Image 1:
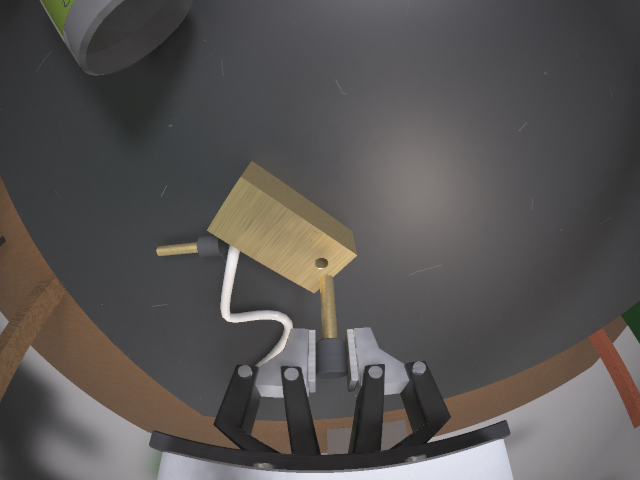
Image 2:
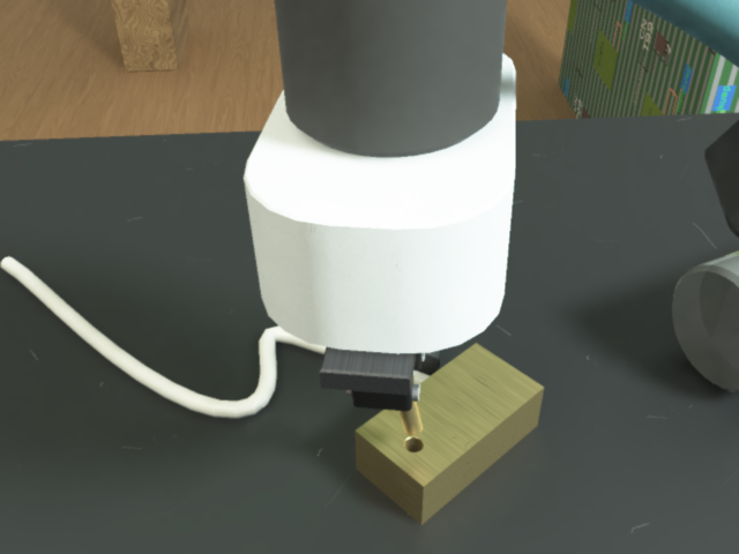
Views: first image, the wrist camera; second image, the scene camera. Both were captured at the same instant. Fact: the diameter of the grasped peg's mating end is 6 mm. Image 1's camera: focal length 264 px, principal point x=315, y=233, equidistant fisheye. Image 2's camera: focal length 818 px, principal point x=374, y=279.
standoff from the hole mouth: 9.9 mm
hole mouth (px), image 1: x=321, y=263
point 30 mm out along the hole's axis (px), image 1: x=322, y=312
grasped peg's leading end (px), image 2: x=413, y=429
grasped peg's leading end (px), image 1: x=326, y=277
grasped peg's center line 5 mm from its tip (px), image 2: x=411, y=419

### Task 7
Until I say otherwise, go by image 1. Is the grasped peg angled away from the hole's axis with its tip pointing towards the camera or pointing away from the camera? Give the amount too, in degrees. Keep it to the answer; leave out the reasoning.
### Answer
12 degrees towards

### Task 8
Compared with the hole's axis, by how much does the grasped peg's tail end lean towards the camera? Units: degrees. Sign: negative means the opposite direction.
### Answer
-12
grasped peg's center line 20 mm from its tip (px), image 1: x=328, y=318
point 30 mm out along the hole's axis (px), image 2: x=416, y=381
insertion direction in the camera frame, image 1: [0.00, -0.55, 0.83]
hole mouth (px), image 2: x=413, y=444
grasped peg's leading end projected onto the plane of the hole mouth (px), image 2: x=412, y=449
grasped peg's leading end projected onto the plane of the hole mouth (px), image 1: x=325, y=263

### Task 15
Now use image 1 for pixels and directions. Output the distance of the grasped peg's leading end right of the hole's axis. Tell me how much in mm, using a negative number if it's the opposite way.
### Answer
2.0

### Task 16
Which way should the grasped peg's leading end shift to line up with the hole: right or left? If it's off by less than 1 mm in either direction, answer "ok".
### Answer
left
